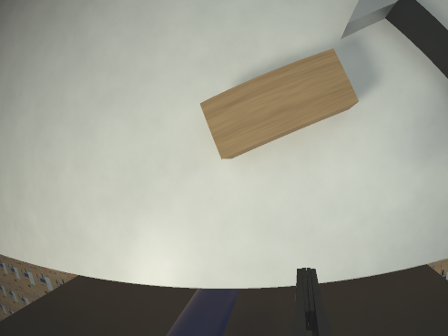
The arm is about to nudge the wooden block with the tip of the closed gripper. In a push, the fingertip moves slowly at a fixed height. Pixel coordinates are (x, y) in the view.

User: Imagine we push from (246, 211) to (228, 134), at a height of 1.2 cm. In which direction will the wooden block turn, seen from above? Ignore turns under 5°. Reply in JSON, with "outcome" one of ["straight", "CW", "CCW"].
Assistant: {"outcome": "CW"}
